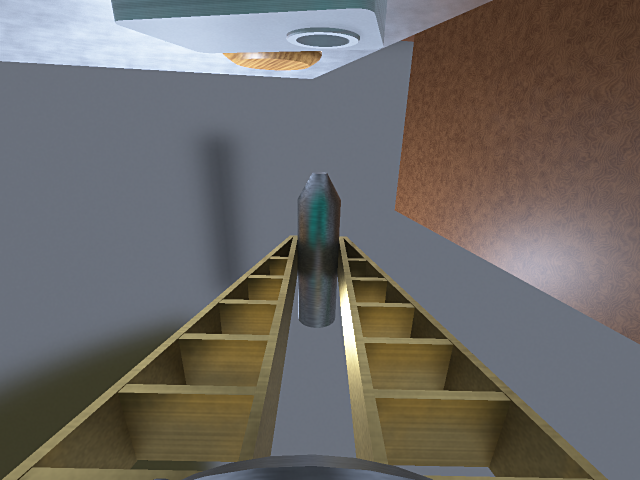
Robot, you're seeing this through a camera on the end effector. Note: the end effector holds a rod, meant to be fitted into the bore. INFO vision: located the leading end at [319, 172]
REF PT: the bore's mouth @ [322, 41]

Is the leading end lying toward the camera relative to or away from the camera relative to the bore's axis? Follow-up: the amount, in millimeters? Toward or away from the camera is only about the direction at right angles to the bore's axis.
0.0 mm

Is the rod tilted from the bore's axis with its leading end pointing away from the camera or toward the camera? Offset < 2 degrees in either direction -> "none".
none
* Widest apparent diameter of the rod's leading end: 15 px
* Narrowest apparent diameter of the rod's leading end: 2 px
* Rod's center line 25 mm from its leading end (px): [318, 232]
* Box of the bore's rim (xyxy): [296, 34, 349, 46]
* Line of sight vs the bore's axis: 79 degrees
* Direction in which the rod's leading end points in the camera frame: [0.02, -0.93, -0.37]
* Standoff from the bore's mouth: 44.7 mm
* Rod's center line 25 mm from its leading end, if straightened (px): [318, 232]
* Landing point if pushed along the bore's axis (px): [322, 41]
